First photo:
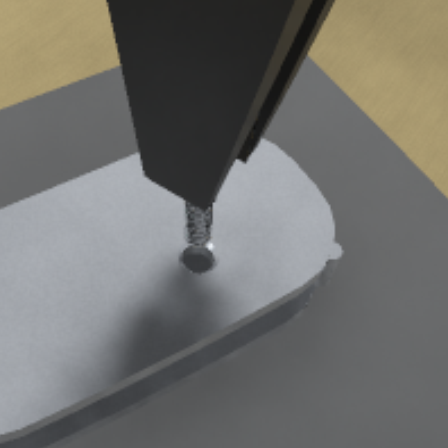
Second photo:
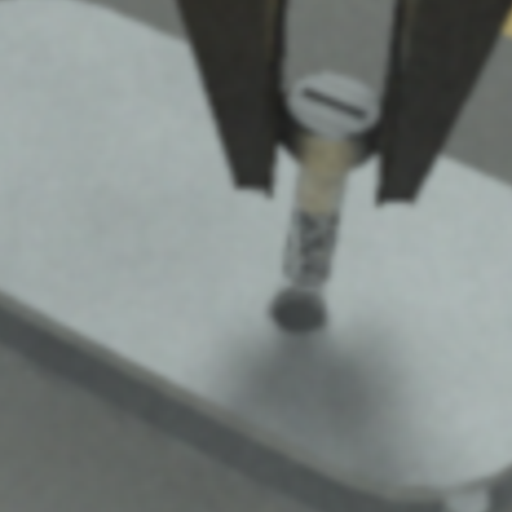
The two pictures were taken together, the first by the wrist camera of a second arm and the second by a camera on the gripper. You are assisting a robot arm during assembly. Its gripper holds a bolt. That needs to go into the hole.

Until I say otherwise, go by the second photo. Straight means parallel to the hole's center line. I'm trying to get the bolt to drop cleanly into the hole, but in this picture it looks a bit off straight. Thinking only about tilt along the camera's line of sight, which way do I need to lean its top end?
Toward the camera
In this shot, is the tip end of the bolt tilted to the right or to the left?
It's tilted to the left.
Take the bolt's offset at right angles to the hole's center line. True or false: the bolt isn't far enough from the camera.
False
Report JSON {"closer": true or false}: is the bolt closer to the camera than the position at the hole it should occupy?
{"closer": false}
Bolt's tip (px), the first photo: (197, 237)
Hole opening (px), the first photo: (198, 256)
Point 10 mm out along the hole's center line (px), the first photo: (205, 228)
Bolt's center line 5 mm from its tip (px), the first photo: (198, 220)
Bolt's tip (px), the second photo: (306, 274)
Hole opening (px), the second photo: (299, 305)
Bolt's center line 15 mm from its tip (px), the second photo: (320, 186)
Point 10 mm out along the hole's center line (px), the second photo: (301, 260)
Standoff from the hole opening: 5 mm
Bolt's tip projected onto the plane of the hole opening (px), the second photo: (304, 296)
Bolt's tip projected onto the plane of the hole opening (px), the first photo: (194, 250)
